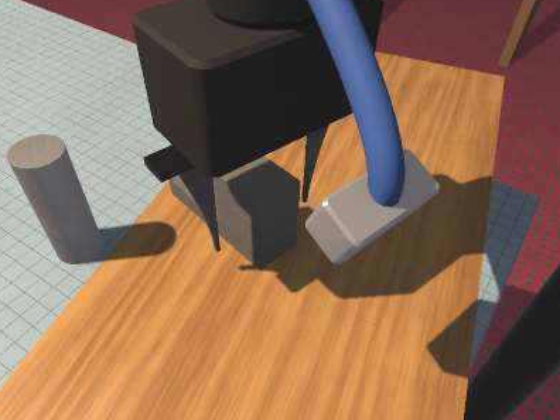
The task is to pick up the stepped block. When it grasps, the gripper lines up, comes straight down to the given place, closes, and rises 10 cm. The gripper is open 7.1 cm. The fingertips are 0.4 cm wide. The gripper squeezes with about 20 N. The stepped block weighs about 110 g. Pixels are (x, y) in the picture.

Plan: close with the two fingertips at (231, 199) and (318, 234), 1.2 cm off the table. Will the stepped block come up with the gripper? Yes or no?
No
